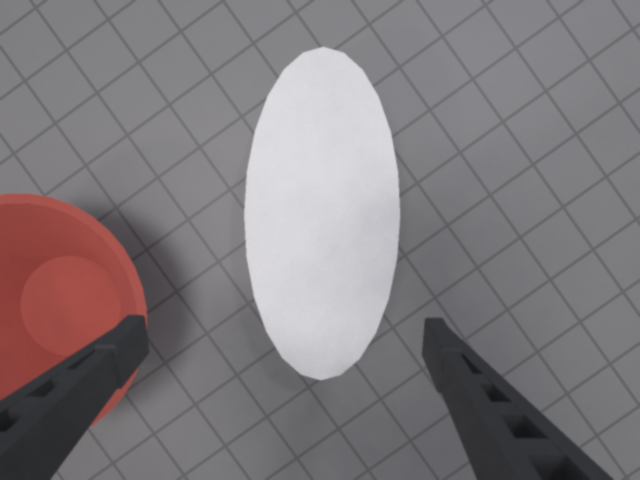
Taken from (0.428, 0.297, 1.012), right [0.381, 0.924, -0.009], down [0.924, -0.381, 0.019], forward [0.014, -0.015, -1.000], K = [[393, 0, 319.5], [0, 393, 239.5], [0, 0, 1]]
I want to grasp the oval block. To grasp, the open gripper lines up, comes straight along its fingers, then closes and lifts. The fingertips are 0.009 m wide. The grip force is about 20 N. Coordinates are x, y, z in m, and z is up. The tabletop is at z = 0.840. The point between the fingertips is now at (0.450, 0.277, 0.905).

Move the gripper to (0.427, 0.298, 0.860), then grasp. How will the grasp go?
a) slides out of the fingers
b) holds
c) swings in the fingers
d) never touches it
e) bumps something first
b
